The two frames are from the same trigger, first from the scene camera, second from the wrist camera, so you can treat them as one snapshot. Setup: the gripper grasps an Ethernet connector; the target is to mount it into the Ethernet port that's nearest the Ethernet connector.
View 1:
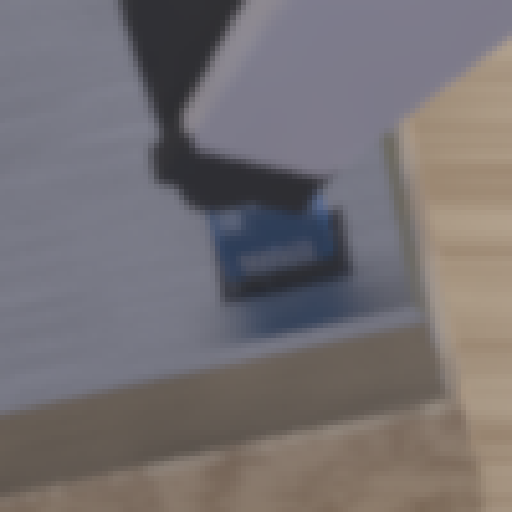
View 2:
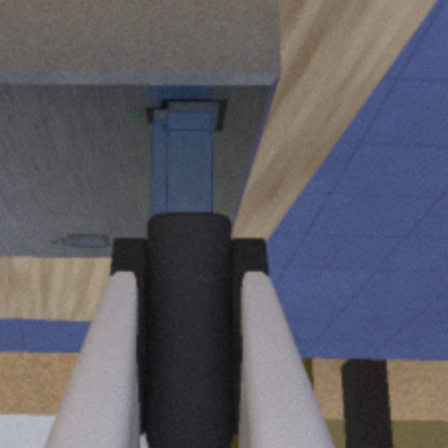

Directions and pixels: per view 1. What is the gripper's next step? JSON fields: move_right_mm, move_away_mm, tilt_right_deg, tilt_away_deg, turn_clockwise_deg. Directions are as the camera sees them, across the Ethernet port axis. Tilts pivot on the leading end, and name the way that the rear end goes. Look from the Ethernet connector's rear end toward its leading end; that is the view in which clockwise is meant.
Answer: {"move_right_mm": 0.3, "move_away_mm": -0.6, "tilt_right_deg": 0, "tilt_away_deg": 0, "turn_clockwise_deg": 1}
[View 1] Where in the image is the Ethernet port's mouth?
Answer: (282, 255)
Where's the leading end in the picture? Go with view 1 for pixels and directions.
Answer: (276, 245)
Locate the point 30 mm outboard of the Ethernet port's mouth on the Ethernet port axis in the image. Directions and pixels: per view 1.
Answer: (231, 85)
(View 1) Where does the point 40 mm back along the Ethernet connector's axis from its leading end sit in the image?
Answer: (206, 13)
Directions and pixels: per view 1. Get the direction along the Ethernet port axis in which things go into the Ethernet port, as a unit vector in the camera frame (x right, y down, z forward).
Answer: [0.16, 0.65, 0.74]
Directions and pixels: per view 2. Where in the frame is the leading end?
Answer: (189, 124)
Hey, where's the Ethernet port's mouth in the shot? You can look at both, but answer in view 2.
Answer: (193, 115)
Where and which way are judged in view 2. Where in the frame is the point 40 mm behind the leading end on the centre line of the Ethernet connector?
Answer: (189, 401)
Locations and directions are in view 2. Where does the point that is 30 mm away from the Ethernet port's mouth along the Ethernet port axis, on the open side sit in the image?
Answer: (193, 319)
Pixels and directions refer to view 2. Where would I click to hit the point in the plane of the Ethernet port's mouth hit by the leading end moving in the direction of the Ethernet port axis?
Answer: (189, 116)
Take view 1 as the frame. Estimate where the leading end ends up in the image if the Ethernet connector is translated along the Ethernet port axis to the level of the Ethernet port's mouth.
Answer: (278, 252)
